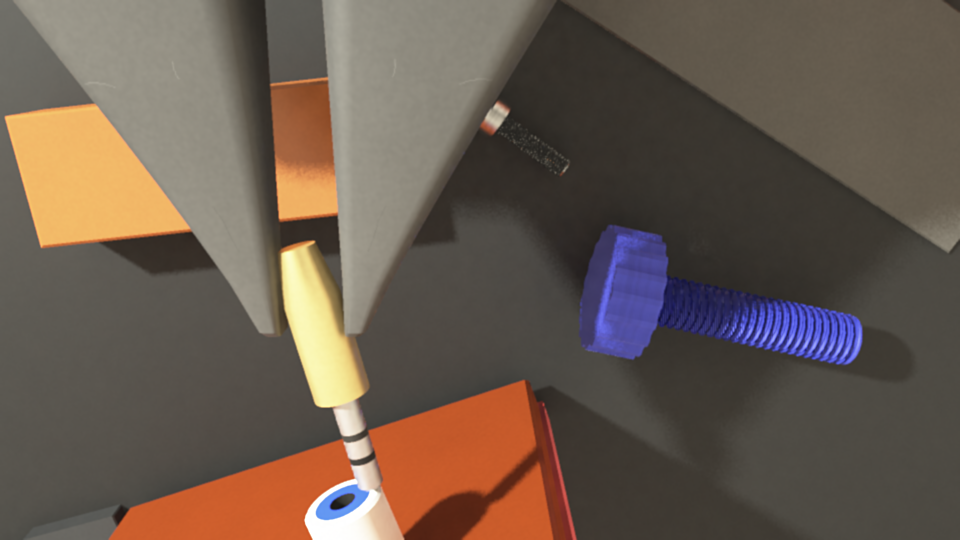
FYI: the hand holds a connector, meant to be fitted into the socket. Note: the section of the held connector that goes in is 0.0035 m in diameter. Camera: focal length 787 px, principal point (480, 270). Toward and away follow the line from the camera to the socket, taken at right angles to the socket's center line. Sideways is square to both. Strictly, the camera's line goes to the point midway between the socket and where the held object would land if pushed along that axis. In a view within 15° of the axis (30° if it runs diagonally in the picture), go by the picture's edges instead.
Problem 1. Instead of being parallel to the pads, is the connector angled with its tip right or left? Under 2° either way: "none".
Right

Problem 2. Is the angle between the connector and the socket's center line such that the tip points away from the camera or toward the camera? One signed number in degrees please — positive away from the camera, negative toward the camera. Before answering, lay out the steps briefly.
If it were straight, the connector would be seen about 63° from end-on
It's seen about 63° from end-on
Its tail end leans 63 - 63 = 0°
Answer: 0

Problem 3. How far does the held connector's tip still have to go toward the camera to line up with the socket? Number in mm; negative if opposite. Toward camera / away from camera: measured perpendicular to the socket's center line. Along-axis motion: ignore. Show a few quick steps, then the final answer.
Tip at (371, 486), socket at (342, 501)
Gap along the axis ≈ 1.2 mm
Pushed straight in, it lands at (374, 493)
Its miss has a component of 7.2 px toward the camera
Scale that way ≈ 3.44 px/mm
Offset = 7.2 / 3.44 = 2.1 mm
Answer: -2.1

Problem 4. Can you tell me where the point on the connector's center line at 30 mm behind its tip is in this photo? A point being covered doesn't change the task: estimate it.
(306, 280)

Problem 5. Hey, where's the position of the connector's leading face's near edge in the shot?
(373, 490)

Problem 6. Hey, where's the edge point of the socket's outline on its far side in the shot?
(340, 495)

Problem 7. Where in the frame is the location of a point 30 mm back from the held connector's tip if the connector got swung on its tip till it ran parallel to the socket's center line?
(284, 288)
